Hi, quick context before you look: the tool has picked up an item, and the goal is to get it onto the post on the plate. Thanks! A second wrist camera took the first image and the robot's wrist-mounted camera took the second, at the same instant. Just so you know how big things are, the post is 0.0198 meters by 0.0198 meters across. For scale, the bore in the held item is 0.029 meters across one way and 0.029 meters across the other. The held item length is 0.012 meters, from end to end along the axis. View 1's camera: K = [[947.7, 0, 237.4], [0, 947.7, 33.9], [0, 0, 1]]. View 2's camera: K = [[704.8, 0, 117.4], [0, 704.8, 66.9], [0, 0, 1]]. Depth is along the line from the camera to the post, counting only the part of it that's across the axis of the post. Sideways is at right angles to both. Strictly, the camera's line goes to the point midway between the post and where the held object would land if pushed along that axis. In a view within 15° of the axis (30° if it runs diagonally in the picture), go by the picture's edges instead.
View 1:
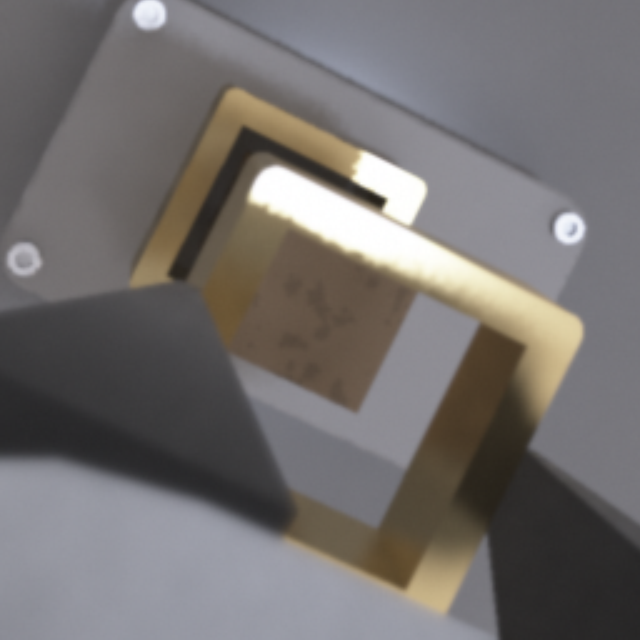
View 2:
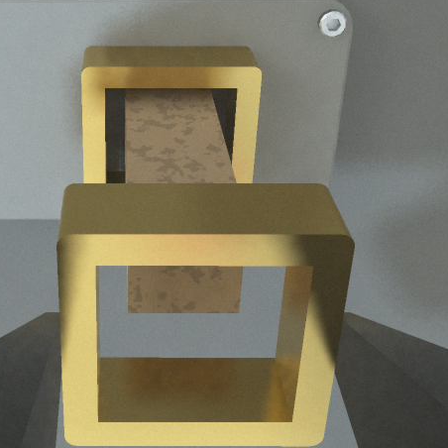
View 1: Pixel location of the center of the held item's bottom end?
(325, 367)
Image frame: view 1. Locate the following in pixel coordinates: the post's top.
(324, 312)
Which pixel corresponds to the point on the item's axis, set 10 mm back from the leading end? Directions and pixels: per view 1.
(343, 402)
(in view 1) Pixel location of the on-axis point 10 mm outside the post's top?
(340, 338)
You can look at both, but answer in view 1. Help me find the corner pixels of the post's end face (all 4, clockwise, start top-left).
(291, 209), (426, 276), (357, 414), (221, 349)
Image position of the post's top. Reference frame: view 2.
(185, 268)
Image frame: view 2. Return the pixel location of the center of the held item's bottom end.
(191, 288)
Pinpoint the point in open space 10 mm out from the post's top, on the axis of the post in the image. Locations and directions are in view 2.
(191, 309)
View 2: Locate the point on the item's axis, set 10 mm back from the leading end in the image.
(197, 335)
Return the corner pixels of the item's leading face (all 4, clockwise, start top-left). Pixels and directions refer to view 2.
(63, 181), (330, 182), (302, 380), (70, 380)
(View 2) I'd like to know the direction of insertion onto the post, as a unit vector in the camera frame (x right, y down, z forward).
[0.00, -0.40, 0.92]
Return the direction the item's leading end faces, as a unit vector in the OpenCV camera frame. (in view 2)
[0.00, -0.40, 0.92]
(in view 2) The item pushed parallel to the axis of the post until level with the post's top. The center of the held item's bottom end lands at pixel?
(185, 249)
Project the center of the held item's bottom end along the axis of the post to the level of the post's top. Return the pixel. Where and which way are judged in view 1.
(311, 340)
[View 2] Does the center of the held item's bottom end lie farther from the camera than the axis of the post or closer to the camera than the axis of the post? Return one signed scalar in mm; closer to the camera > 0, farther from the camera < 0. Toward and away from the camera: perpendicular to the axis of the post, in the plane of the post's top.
4
